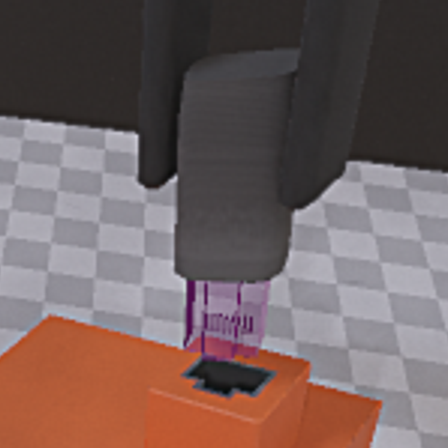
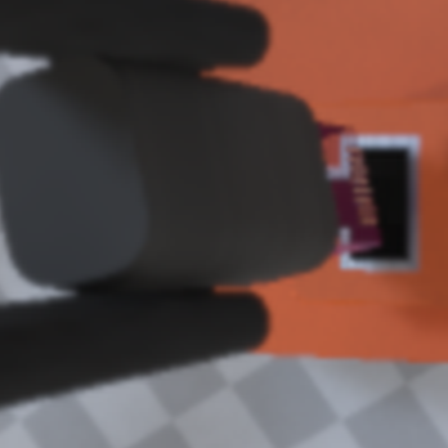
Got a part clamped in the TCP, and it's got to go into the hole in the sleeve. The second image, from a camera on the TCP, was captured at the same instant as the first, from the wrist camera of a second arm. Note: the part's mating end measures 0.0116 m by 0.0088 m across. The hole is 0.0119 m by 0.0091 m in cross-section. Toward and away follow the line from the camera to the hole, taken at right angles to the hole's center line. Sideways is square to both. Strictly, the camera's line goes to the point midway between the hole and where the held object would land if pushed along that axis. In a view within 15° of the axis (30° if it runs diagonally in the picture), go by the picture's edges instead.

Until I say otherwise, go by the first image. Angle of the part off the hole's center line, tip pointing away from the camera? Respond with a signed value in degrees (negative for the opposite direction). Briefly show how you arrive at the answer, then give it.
If it were straight, the part would be seen about 56° from end-on
It's seen about 59° from end-on
Its rear end leans 59 - 56 = 3° away from the camera, so its tip points toward the camera
Answer: -3
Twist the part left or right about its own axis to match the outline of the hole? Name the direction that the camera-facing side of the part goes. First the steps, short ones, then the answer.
Across its tip, its midline runs from [188, 342] to [260, 347]
Matched to the hole, that would run from [191, 337] to [257, 352]
So it's rolled about 14° right
Answer: Left
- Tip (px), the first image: [223, 344]
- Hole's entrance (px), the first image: [228, 374]
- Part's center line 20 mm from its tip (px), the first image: [232, 236]
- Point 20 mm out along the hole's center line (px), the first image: [241, 274]
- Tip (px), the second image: [339, 194]
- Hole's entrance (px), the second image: [379, 203]
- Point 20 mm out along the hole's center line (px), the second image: [289, 206]
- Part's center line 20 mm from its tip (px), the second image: [242, 186]
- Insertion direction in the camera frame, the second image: [0.36, 0.00, 0.93]
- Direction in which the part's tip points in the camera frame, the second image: [0.34, 0.04, 0.94]
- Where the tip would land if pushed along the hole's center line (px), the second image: [367, 193]
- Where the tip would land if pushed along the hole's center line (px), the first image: [219, 376]
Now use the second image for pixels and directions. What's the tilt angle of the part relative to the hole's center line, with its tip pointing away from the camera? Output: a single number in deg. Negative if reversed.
1
